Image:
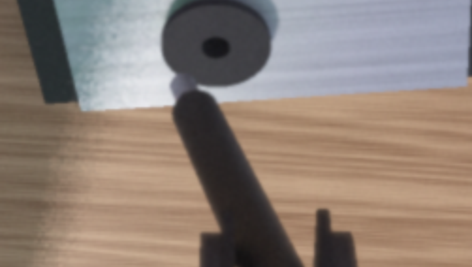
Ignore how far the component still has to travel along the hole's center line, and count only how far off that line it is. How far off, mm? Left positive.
5.4 mm
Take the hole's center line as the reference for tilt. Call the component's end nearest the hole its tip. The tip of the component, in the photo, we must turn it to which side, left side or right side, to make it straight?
right
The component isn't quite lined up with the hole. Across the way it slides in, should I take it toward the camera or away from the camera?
toward
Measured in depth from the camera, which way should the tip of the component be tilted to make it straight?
Toward the camera
